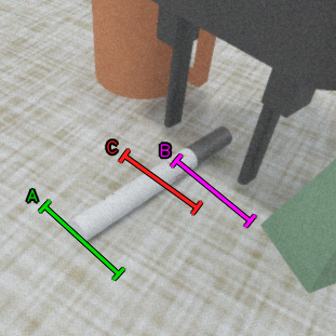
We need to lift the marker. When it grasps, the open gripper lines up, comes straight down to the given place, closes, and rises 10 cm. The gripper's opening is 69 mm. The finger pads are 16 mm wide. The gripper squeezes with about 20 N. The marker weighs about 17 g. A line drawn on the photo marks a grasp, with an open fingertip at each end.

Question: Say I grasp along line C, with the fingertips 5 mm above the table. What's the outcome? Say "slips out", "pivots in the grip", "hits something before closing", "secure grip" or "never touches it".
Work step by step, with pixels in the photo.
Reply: Open fingertips: [124, 155] and [196, 207]
Way in: clear.
The fingers overlap it by 11 mm from their tips.
Width at the pads: 15 mm
Once gripped, the pads press on it head-on.
Weight: about 17 g
Center of mass: [160, 177], 1 mm horizontally from the middle of where it's gripped
The pads can hold that.
Answer: secure grip
